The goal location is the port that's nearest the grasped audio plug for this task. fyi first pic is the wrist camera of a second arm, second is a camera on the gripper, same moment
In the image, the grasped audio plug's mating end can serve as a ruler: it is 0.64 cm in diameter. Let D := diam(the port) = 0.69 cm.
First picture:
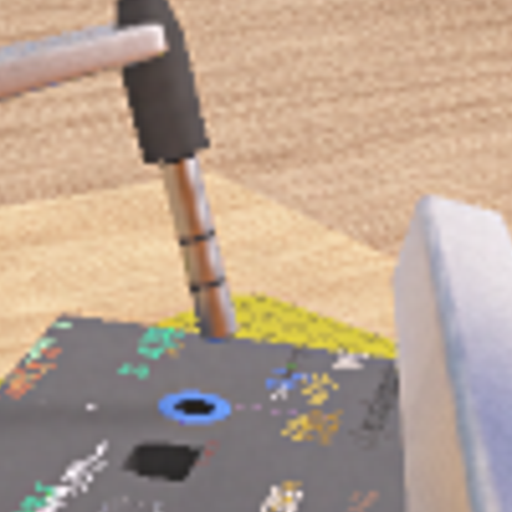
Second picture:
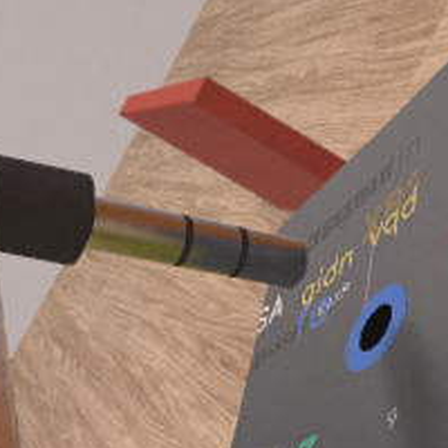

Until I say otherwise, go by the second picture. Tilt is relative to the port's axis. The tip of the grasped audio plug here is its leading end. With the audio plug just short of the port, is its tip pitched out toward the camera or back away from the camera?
Back away from the camera
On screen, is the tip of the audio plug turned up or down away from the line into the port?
up
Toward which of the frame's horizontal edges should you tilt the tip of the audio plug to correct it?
Toward the bottom edge
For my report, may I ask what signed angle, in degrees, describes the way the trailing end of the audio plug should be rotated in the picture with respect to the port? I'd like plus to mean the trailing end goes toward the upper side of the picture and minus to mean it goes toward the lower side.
+16°
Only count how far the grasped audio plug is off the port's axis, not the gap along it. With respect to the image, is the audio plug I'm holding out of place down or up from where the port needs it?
up
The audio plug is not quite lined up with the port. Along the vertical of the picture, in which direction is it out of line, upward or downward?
Upward
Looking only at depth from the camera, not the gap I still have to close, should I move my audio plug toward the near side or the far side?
Toward the near side.
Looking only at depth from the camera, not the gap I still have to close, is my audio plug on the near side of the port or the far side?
It's on the far side.
